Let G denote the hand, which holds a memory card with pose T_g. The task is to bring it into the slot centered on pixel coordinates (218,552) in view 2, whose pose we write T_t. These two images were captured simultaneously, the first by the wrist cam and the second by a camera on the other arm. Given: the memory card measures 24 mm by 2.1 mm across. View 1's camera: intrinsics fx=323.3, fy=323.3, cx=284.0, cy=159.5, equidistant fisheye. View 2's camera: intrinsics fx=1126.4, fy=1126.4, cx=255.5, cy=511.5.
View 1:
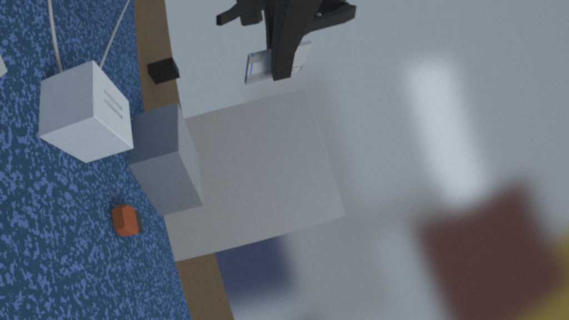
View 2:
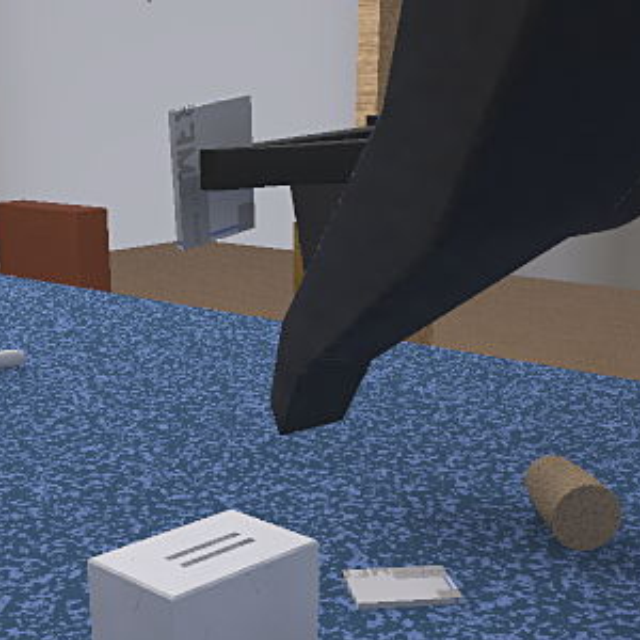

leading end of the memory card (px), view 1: [246, 70]
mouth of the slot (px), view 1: [113, 100]
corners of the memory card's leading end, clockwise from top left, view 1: [247, 54], [249, 57], [245, 84], [244, 81]
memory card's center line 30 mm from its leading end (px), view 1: [302, 56]
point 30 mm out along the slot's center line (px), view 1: [162, 84]
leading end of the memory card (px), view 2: [217, 238]
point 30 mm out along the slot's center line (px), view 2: [216, 438]
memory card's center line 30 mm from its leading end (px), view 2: [210, 111]
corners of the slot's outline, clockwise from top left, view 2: [178, 564], [249, 537], [256, 540], [185, 567]
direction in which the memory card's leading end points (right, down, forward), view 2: [0.03, 0.86, 0.51]
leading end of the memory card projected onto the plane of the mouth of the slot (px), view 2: [222, 523]
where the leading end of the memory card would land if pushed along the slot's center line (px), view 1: [103, 111]

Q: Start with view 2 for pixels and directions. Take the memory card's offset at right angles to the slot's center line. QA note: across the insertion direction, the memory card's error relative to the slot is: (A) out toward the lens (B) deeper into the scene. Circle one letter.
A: B

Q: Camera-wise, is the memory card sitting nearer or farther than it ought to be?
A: farther

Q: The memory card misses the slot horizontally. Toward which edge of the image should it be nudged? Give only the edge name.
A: left

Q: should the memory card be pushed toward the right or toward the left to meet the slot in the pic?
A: toward the left

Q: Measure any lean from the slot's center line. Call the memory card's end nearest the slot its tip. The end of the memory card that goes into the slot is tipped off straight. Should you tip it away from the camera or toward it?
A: toward

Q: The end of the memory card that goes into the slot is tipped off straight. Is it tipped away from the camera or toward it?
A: away

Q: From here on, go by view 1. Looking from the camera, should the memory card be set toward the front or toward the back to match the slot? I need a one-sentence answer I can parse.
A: It should be set toward the back.

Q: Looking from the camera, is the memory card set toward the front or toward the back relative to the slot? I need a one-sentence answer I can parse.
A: It is set toward the front.
